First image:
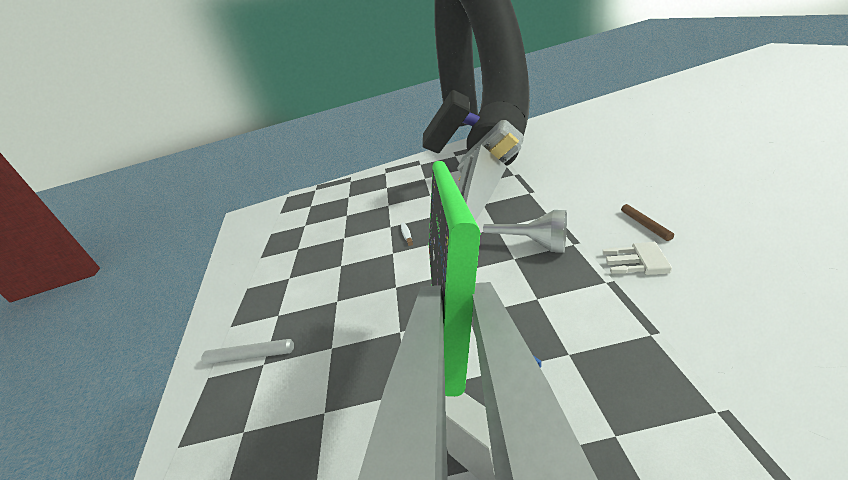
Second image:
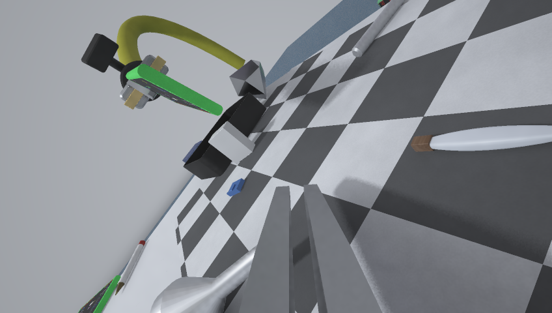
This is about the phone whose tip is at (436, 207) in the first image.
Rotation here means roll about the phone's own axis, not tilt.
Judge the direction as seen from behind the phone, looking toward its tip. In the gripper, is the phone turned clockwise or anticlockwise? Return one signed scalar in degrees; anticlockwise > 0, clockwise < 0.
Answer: -8

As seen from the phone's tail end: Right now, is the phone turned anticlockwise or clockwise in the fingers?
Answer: clockwise
